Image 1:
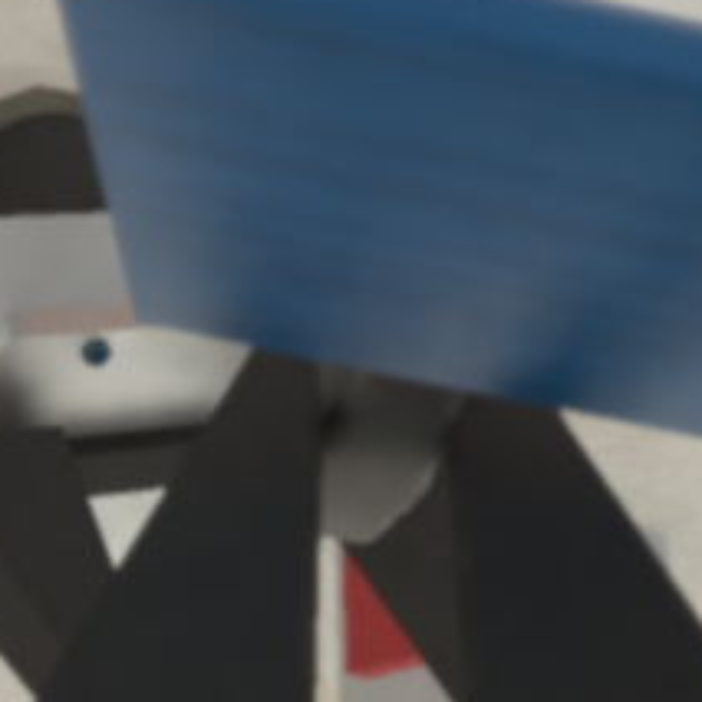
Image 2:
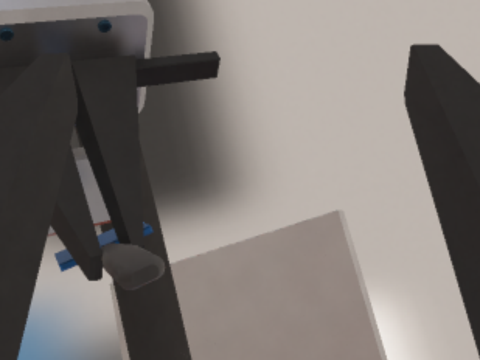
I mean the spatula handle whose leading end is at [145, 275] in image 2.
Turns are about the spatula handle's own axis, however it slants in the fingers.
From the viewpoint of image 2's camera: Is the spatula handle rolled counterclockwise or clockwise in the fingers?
Counterclockwise
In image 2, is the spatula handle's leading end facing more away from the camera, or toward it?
Toward
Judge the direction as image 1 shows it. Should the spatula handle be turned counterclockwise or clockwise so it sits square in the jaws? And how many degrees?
Counterclockwise, 12.0°
